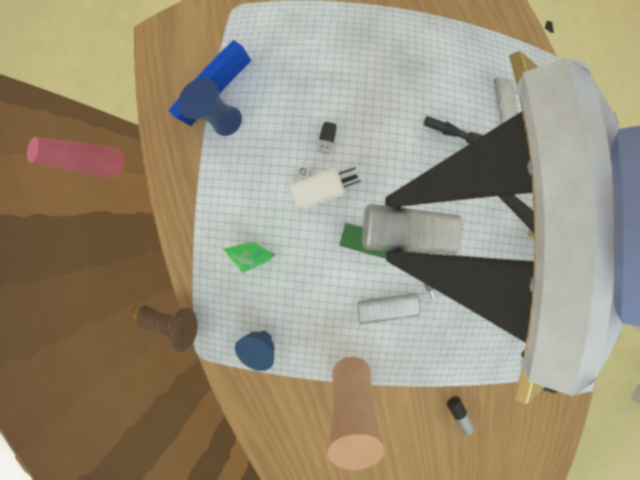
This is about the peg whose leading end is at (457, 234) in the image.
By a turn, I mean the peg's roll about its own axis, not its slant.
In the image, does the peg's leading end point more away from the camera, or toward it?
Away
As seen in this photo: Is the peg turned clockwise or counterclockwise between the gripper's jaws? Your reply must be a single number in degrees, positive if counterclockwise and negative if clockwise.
-5
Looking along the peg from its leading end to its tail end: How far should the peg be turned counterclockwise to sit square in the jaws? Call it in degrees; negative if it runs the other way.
-5
